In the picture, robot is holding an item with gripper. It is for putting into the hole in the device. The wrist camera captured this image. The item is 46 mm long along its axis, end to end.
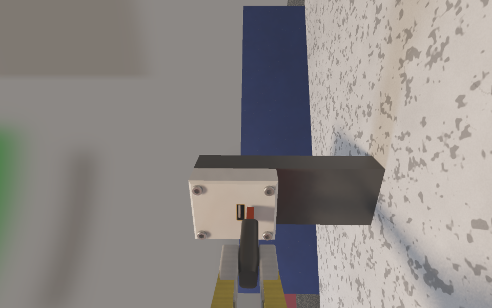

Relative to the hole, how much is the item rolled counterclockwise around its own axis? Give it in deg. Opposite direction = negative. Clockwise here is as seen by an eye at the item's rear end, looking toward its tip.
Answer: 0
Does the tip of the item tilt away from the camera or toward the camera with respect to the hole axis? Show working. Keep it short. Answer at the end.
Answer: If it were straight, the item would be seen about 39° from end-on
It's seen about 41° from end-on
Its rear end leans 41 - 39 = 2° away from the camera, so its tip points toward the camera
So: toward
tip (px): (250, 214)
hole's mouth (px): (240, 212)
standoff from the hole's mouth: 1.4 mm
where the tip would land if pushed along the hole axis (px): (250, 212)
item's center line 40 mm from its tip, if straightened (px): (249, 266)
